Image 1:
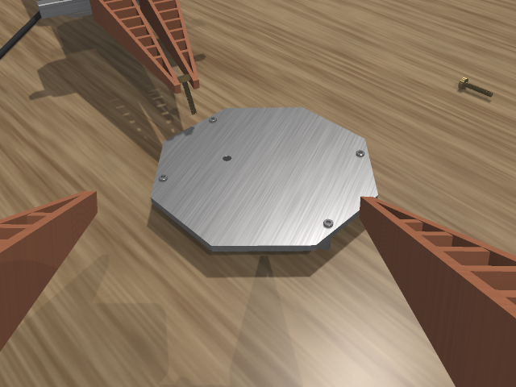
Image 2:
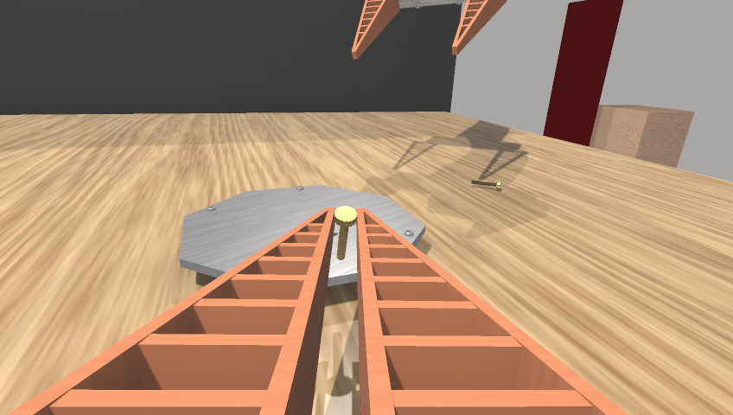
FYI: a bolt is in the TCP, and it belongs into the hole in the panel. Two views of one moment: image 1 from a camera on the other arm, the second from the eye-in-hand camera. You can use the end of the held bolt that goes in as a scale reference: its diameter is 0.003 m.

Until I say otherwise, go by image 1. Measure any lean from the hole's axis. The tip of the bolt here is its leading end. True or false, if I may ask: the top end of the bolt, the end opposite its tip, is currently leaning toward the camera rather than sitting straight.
False
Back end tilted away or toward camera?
away
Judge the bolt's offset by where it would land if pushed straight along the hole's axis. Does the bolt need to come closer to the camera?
Yes.
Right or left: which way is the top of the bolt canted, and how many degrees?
Left, 10 degrees
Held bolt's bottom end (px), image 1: [194, 113]
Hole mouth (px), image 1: [227, 158]
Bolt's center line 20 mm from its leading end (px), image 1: [183, 76]
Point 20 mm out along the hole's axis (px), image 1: [224, 124]
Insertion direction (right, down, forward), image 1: [0.02, 0.74, 0.67]
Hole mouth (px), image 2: [332, 233]
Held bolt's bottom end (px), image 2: [340, 257]
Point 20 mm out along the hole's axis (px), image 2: [333, 189]
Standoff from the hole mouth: 7.0 mm
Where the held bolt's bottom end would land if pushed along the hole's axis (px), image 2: [340, 275]
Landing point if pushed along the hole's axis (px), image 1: [195, 124]
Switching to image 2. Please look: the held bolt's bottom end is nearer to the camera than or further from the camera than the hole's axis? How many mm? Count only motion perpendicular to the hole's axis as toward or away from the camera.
Nearer, 34.4 mm
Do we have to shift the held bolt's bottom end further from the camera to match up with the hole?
Yes
